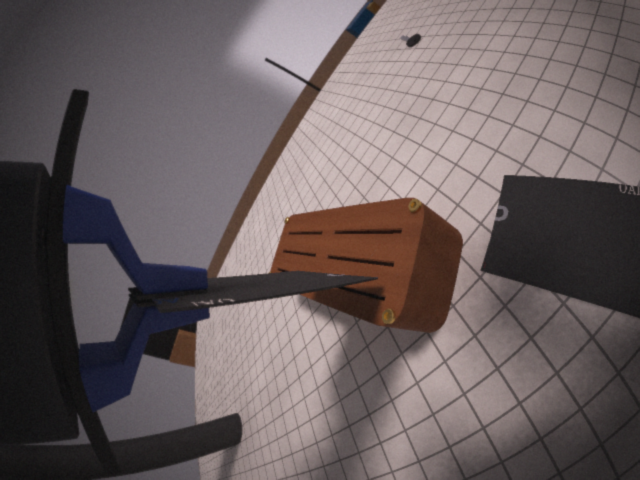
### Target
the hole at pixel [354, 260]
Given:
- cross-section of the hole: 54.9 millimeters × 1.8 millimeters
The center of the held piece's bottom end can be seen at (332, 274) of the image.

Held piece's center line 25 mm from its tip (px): (293, 279)
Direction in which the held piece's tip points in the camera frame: [0.72, 0.00, 0.69]
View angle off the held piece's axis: 44°
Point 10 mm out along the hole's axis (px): (340, 254)
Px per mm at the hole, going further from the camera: 1.2
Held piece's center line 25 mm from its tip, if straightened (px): (289, 260)
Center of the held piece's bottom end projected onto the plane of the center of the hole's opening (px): (350, 280)
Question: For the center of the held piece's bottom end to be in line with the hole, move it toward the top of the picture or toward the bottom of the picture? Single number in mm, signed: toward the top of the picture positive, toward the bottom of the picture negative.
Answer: 10.7
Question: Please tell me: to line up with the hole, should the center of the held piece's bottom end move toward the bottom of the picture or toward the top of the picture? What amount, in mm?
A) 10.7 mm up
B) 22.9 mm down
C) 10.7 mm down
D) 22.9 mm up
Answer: A
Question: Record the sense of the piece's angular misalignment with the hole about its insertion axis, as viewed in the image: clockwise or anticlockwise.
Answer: anticlockwise
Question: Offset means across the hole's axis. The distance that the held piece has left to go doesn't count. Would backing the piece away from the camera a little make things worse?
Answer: No
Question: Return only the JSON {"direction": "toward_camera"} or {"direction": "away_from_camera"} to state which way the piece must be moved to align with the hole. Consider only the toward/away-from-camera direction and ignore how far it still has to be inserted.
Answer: {"direction": "away_from_camera"}
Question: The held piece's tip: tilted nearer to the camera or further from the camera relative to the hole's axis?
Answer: Further
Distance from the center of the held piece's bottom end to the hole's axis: 10.9 mm
